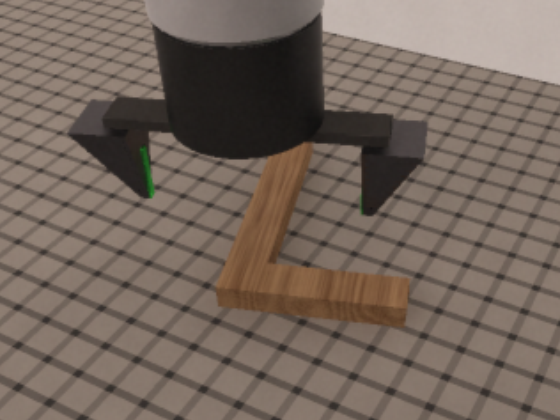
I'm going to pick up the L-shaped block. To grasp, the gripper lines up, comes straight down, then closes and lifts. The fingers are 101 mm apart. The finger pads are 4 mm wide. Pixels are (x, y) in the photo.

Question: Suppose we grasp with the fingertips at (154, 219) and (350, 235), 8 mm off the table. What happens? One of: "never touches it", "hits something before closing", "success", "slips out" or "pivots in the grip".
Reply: success
